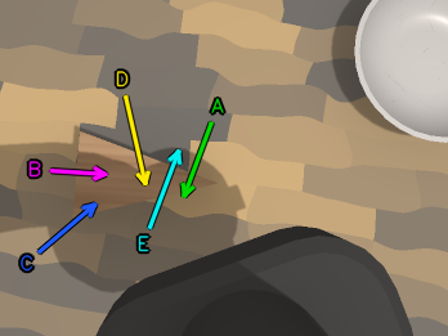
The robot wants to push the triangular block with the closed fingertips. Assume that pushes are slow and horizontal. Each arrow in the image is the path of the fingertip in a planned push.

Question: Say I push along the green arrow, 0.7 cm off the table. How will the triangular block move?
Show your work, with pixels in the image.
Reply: The push goes from (211, 123) to (184, 195).
In the image, it goes mostly down.
The center of mass is at (126, 176).
The push's line passes right of the center of mass.
Pushing down, right of the center of mass, turns it clockwise.
Answer: It slides, and turns clockwise by about 30° (seen from above).
